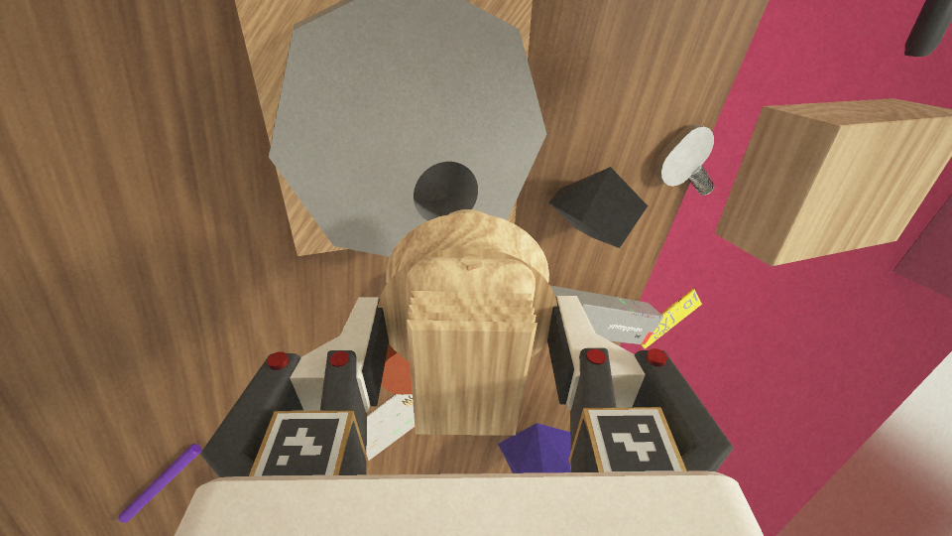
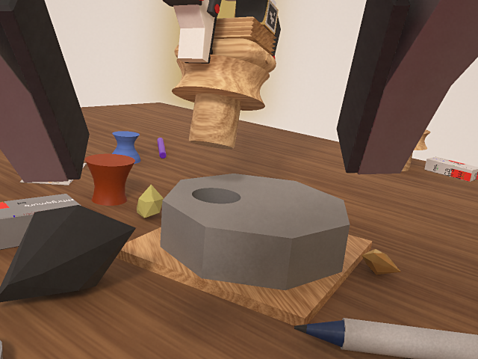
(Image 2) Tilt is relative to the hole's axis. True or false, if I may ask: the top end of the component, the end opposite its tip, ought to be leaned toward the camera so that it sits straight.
True

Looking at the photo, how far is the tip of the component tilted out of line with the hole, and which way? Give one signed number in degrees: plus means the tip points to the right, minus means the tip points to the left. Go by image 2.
-4°

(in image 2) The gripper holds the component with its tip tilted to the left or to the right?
The tip is tilted to the left.

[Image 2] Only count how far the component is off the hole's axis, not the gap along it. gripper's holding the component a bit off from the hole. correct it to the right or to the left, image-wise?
to the right

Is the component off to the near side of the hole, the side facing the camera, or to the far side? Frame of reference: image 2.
far
